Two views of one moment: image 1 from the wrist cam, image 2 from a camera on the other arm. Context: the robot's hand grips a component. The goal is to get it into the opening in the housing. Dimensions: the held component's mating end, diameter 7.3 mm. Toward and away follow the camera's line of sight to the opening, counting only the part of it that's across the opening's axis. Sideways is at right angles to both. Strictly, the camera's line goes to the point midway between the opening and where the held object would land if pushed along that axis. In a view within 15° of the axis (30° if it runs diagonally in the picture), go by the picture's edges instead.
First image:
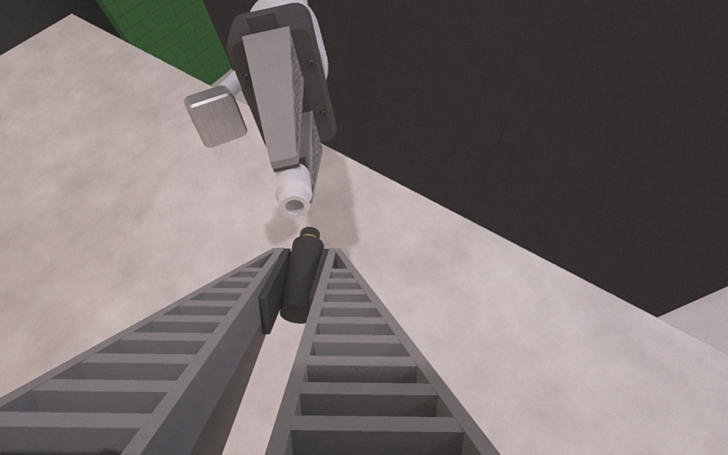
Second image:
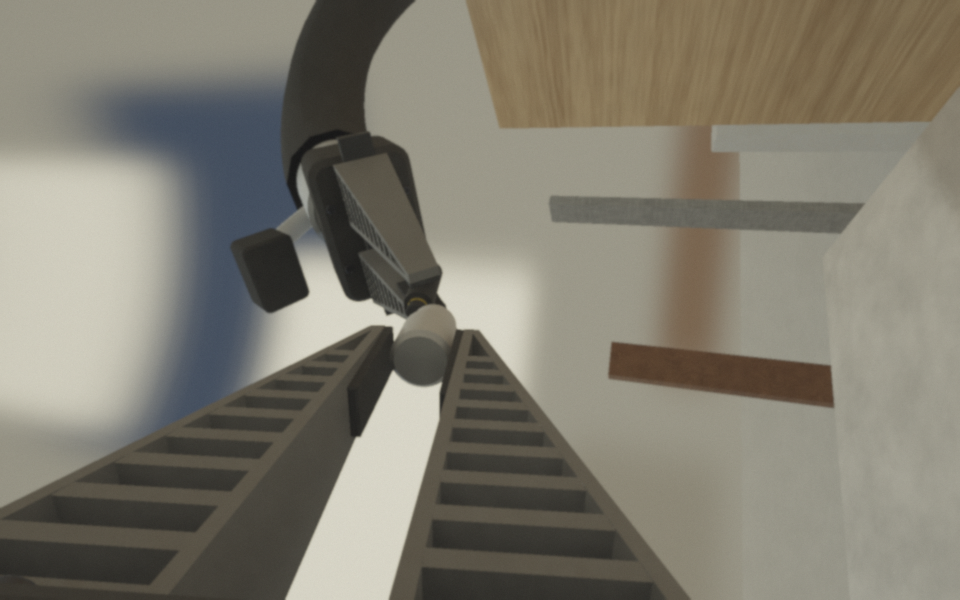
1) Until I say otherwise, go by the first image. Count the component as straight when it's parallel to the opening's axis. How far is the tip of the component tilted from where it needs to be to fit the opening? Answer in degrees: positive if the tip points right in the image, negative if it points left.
+10°
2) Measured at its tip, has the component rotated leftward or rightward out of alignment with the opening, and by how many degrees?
Rightward, 10°
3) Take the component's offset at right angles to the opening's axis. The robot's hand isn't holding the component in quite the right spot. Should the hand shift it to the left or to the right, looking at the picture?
It should shift it to the left.
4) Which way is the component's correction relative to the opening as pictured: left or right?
Left
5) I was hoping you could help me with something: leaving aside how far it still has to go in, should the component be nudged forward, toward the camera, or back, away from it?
back
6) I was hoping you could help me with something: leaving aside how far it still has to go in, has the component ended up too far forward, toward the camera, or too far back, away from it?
forward
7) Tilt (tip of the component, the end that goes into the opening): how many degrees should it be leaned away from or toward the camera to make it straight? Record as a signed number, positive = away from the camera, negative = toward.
2°
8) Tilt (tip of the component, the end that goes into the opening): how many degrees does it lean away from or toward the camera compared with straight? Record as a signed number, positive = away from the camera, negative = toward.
-2°
